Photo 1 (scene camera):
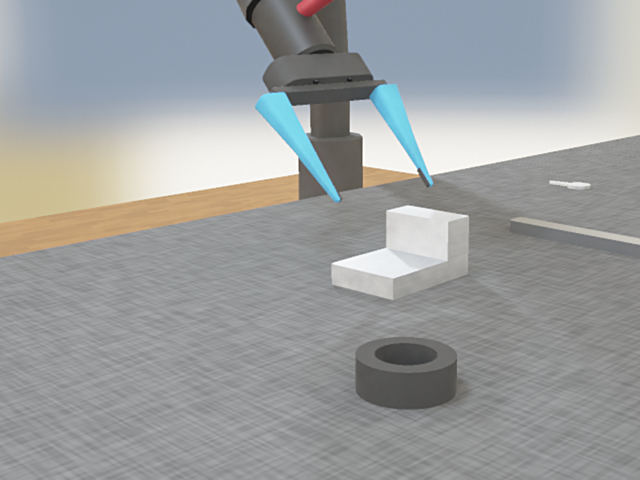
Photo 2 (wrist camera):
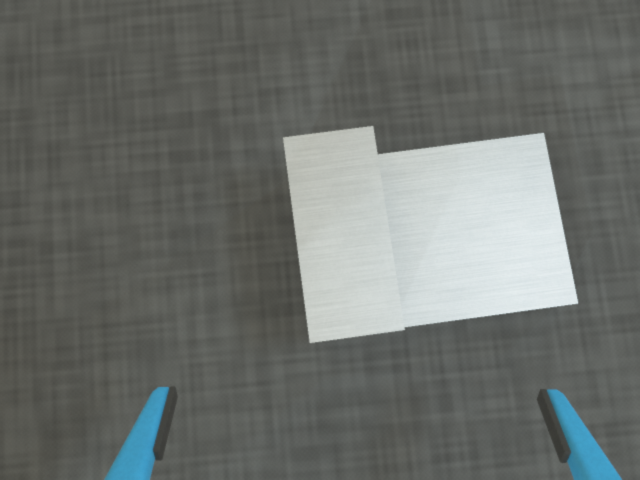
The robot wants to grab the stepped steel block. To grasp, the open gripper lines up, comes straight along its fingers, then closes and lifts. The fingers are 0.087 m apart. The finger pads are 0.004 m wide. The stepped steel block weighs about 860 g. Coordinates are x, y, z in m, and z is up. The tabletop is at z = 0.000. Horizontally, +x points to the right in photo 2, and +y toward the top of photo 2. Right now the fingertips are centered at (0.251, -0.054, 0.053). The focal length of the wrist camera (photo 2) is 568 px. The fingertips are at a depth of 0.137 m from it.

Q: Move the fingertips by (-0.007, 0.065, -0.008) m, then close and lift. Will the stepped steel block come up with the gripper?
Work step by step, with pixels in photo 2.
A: Open fingertips: (167, 142) and (486, 144)
Their height above the table: 0.044 m
Way in: clear.
The fingers overlap it by 0.001 m from their tips.
They meet a corner or a slope.
That's too steep for friction to hold.
Answer: No.

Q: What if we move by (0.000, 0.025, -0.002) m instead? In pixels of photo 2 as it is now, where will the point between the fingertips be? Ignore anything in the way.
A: (356, 289)

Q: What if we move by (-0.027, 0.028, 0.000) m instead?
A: (245, 274)

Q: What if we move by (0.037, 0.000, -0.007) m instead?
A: (500, 388)

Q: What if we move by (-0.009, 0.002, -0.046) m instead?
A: (318, 369)

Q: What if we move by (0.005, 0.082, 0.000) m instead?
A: (375, 70)

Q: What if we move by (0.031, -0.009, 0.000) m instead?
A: (487, 431)

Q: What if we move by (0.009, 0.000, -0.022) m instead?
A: (383, 383)
